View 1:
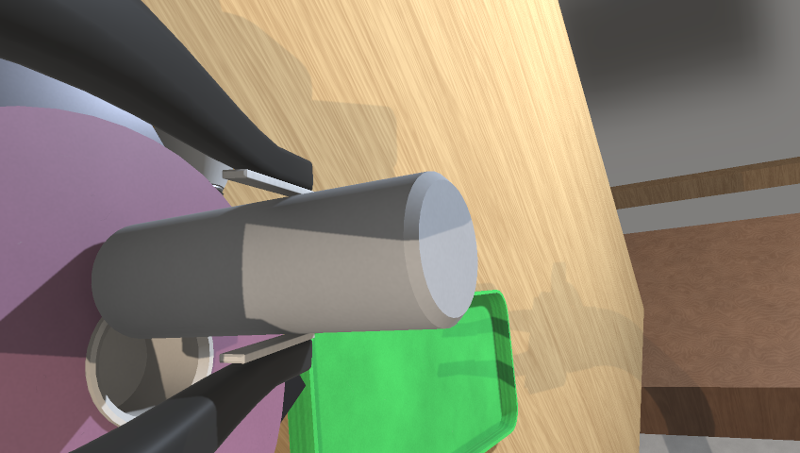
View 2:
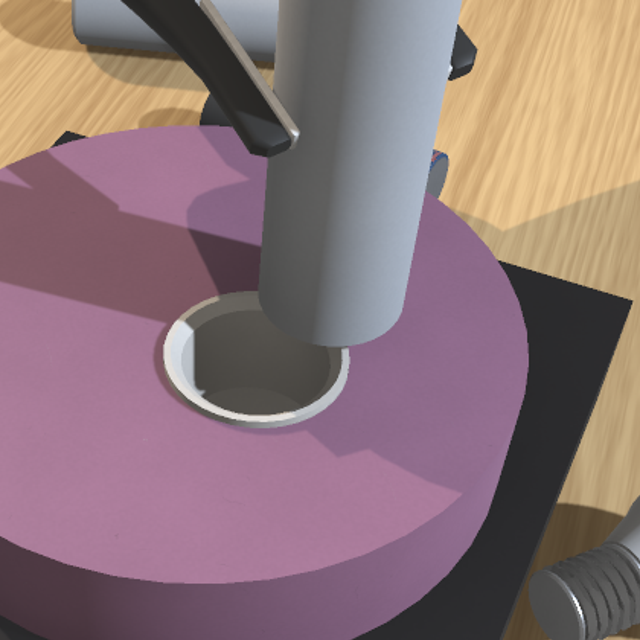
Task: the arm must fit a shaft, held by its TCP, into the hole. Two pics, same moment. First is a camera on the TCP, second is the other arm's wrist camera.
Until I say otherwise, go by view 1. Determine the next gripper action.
Move the shaft 19 mm down in the image and 5 mm farther from the camera. Then guide it straight in.
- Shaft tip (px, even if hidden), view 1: (141, 281)
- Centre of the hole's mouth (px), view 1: (158, 358)
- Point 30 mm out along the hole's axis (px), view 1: (245, 355)
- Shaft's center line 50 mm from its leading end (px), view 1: (303, 263)
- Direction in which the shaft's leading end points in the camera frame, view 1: [-0.87, 0.12, 0.48]
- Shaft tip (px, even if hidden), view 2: (329, 301)
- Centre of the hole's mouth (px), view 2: (255, 353)
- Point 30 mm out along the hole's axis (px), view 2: (265, 228)
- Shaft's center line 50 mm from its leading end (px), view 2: (358, 81)
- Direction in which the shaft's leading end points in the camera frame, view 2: [0.04, 0.67, 0.74]
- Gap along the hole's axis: 1 mm
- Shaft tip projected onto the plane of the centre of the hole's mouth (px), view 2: (328, 305)
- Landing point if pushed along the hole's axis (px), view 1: (138, 281)
